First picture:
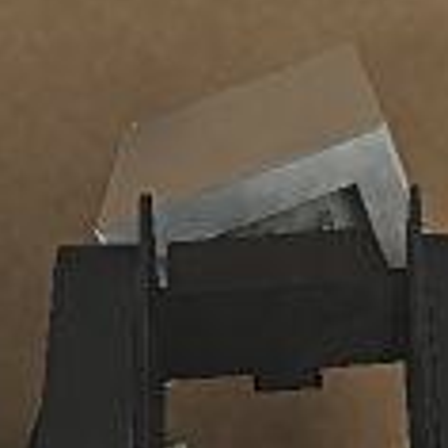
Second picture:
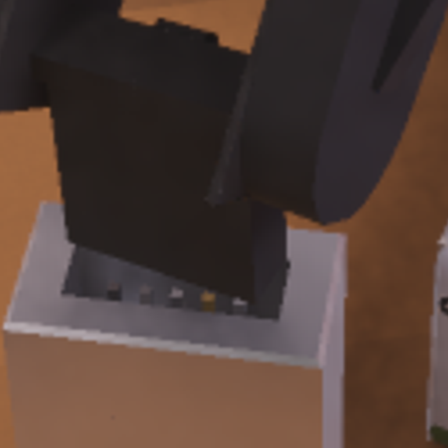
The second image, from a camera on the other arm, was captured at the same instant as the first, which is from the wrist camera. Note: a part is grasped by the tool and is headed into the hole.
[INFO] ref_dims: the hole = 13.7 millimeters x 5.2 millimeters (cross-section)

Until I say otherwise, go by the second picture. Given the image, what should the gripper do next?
Roll the part 17° counterclockwise, as seen from its tail end. Then slide it straight in.
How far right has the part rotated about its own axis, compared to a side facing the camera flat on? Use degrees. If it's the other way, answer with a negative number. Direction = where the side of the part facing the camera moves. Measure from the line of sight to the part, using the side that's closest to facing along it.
-30
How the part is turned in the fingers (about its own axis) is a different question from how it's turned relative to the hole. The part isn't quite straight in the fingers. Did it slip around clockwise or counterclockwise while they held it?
It slipped around counterclockwise, 2 degrees.
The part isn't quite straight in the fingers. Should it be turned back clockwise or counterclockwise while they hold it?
It should be turned back clockwise, 2 degrees.
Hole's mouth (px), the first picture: (271,257)
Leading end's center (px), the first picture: (272,268)
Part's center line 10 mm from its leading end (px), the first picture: (279,304)
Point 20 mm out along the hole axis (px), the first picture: (277,338)
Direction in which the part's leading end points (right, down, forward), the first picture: [-0.08, -0.21, 0.97]
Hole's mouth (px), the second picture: (175,277)
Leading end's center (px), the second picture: (176,252)
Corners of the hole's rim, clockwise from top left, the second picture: (77,235), (291,259), (279,320), (60,294)
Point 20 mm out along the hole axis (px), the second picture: (165,37)
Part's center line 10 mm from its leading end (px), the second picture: (166,135)
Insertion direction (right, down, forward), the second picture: [0.09, 0.74, 0.66]
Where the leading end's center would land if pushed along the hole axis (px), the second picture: (177,274)
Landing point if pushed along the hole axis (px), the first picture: (271,260)
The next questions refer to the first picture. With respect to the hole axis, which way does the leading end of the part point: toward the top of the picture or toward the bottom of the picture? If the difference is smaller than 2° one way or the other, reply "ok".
ok
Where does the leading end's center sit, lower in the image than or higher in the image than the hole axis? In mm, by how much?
0.2 mm lower
